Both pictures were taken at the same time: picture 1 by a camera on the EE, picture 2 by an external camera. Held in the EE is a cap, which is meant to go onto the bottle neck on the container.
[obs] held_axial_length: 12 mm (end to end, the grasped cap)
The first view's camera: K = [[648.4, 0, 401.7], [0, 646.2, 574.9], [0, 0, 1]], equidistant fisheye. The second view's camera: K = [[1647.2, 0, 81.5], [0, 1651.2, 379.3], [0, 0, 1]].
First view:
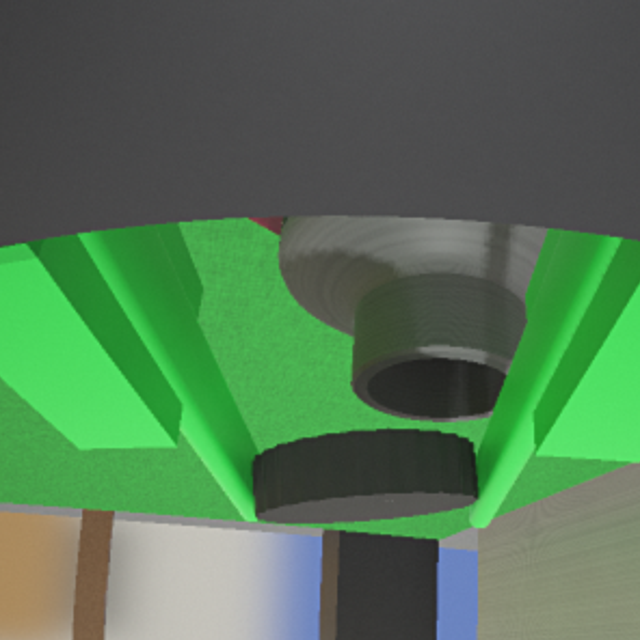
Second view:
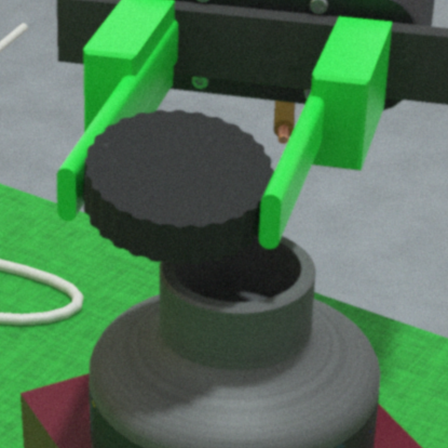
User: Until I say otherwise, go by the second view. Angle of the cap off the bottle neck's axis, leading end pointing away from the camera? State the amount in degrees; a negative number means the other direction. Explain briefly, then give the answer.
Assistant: Leading end at [175, 203]
10 mm back along its center line: [178, 171]
If it were straight, that would be at [175, 167]
The difference has a component of 2.8 px towards the camera
At about 2.04 px/mm, that's 2.8 / 2.04 = 1.4 mm
Its tail end leans asin(1.4 / 10) = 8° that way, so its leading end points away from the camera
Answer: 8
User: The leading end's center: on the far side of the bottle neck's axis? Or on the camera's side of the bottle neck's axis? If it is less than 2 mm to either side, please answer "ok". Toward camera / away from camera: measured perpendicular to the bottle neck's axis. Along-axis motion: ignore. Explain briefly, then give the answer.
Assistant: The second view: leading end at [175, 203], bottle neck at [237, 266]
The first view: leading end at [363, 455], bottle neck at [441, 391]
Let g be the gap along the axis, d the offset away from the second view's camera, and s the offset to the right in the second view
s ≈ -15.7 mm
In the second view it looks 15.2 mm out along the axis: 0.84 g + 0.54 d + 0.01 s = 15.2
In the first view it looks 13.5 mm out along the axis: 0.91 g - 0.4 d - 0.06 s = 13.5
Solving: g = 15.6 mm, d = 4.1 mm
Answer: far side
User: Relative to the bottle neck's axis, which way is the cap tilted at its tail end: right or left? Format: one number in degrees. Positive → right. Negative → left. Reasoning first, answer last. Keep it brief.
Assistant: Leading end at [175, 203]
10 mm back along its center line: [178, 171]
If it were straight, that would be at [175, 167]
The difference has a component of 3.2 px right
At about 4.09 px/mm, that's 3.2 / 4.09 = 0.8 mm
Its tail end leans asin(0.8 / 10) = 5° that way, so its leading end points left
Answer: 5
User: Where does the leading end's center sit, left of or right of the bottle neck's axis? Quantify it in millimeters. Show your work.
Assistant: Leading end at [175, 203], bottle neck at [237, 266]
Gap along the axis ≈ 15.6 mm
Pushed straight on, it lands at [175, 256]
Its miss has a component of 62.2 px left
Scale that way ≈ 3.97 px/mm
Offset = 62.2 / 3.97 = 15.7 mm
Answer: left, 15.7 mm
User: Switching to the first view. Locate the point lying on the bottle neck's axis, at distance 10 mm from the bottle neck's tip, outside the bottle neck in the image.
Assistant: [441, 433]
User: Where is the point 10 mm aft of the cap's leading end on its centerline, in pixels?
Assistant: [366, 502]
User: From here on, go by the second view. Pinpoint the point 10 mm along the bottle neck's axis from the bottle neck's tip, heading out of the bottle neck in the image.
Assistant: [238, 232]
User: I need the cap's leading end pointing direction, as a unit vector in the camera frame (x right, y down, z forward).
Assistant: [-0.04, 0.71, 0.71]
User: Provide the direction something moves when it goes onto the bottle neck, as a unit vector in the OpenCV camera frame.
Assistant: [0.03, 0.80, 0.60]
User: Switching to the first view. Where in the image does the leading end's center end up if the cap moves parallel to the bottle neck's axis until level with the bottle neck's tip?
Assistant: [366, 387]
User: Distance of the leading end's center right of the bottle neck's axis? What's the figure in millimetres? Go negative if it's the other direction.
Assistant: -16.2
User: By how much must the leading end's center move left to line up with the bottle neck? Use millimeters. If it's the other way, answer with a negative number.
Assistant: -16.2
